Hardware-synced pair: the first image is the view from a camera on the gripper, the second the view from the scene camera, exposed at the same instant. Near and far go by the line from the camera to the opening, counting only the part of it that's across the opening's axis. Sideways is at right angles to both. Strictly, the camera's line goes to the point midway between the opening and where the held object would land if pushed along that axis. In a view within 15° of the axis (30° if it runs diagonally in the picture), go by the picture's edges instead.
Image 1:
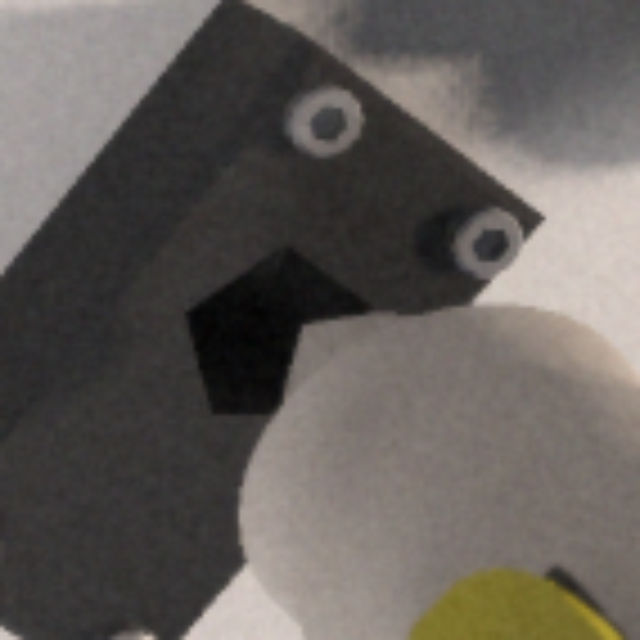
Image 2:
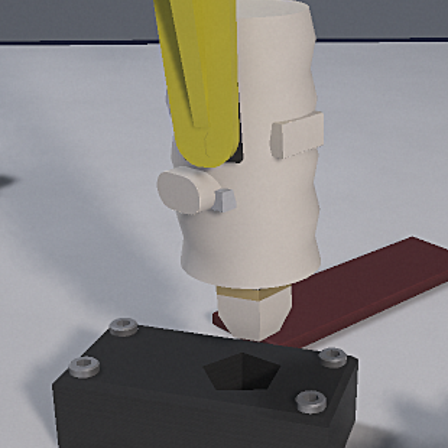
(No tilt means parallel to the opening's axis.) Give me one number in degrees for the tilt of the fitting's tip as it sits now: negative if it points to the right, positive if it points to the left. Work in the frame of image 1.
-3°

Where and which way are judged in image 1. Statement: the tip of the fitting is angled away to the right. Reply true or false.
true

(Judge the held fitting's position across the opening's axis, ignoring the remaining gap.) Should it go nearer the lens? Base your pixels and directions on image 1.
No

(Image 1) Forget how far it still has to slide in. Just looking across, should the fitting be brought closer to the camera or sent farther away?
farther away

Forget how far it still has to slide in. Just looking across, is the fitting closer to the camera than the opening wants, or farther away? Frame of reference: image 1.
closer

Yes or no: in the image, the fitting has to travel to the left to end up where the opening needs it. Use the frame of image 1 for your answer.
Yes

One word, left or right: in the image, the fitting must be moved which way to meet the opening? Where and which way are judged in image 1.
left

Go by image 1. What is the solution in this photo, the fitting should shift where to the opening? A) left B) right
A

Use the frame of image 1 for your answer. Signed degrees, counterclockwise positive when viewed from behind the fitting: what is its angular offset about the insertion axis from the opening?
-26
